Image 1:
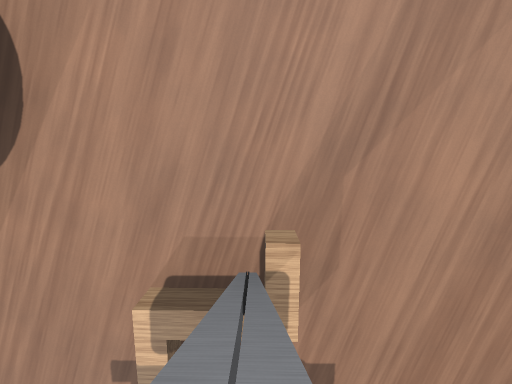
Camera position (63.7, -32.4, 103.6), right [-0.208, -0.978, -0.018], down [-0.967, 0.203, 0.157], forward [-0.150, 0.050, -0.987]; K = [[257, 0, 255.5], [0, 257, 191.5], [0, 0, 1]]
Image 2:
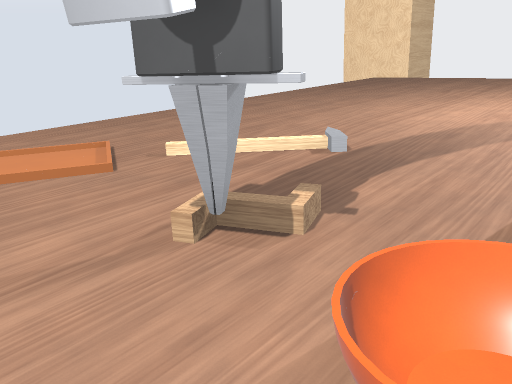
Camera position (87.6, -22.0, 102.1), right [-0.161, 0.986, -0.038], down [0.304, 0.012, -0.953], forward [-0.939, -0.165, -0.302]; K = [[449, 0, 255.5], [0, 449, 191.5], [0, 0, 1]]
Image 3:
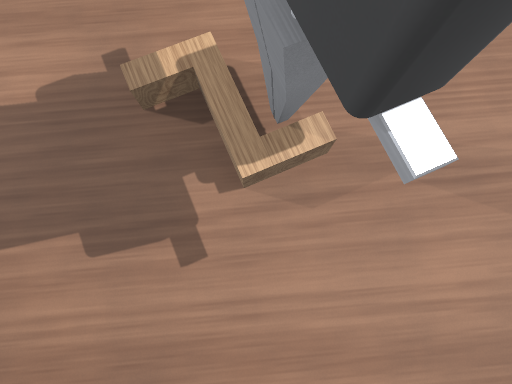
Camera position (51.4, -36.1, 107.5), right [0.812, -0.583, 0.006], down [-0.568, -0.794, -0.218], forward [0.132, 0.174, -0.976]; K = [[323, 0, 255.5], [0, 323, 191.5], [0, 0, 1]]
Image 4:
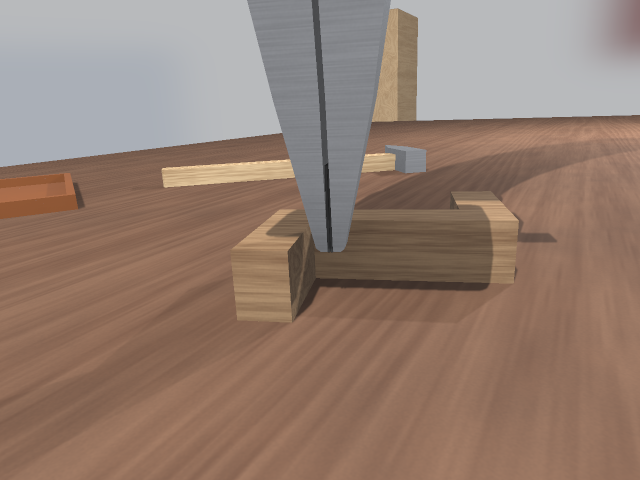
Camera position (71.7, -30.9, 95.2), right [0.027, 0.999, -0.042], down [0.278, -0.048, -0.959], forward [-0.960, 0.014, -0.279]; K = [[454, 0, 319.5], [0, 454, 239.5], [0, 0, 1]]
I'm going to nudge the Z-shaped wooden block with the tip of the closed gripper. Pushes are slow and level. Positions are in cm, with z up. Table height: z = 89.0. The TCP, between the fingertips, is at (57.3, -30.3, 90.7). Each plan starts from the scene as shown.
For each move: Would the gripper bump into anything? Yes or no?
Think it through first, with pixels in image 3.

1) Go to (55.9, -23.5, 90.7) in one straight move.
Path of the gripper's tip: (279, 115) to (191, 42)
Height above the table: 1.7 cm to 1.7 cm
After 3.1 cm, a finger hits the Z-shaped wooden block at (234, 82).
Answer: Yes

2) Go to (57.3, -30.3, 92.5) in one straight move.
Path of the gripper's tip: (279, 115) to (282, 99)
Height above the table: 1.7 cm to 3.5 cm
Nothing is in the way.
Answer: No
